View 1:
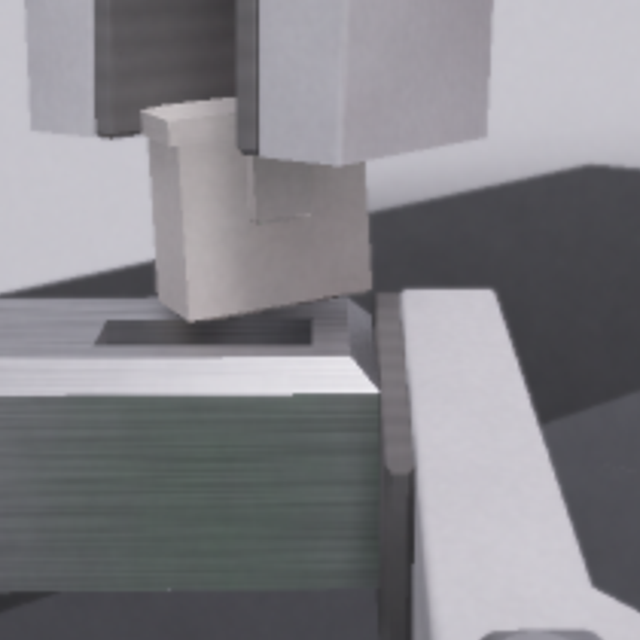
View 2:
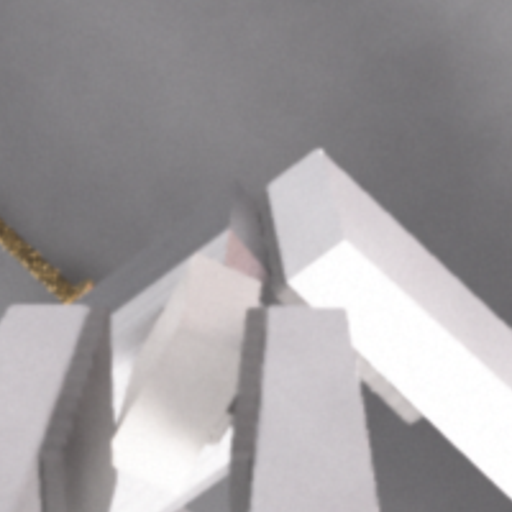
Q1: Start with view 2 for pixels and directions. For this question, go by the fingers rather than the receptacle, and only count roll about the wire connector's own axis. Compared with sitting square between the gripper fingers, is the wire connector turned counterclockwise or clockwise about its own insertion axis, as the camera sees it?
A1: Clockwise
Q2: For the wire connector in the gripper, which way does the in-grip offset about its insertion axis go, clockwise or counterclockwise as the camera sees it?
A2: clockwise
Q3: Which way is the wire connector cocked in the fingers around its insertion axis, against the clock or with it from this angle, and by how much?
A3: With the clock, 27°
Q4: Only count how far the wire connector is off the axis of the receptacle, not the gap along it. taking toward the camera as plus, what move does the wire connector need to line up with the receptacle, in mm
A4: -9 mm
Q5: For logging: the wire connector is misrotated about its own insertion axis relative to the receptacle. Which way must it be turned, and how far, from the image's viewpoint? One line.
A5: clockwise 24 degrees
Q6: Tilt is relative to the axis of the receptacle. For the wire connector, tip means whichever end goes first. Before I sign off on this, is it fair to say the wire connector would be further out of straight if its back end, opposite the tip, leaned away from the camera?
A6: Yes
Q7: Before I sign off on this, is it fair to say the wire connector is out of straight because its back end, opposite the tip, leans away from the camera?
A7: Yes
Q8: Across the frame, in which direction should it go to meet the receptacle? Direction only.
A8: right
